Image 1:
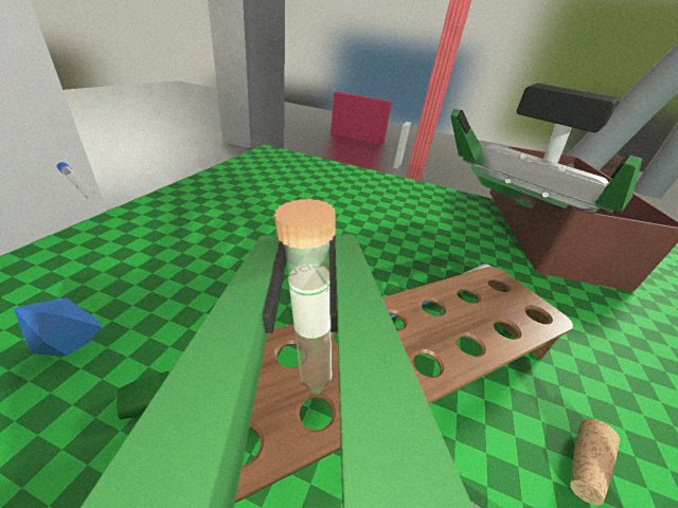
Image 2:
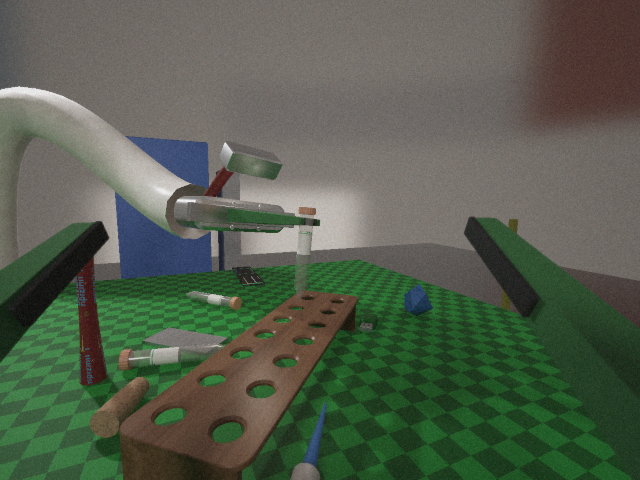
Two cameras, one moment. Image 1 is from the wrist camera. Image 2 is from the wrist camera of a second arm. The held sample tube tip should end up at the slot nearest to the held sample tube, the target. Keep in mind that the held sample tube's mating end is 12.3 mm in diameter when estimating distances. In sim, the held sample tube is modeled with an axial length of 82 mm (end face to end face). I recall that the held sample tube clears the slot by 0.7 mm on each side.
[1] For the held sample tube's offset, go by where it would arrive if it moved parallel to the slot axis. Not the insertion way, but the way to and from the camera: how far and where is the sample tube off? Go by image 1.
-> 4 mm too far from the camera

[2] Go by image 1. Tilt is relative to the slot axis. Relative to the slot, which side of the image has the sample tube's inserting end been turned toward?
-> Right

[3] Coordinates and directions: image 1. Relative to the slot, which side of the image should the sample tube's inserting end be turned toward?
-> Left
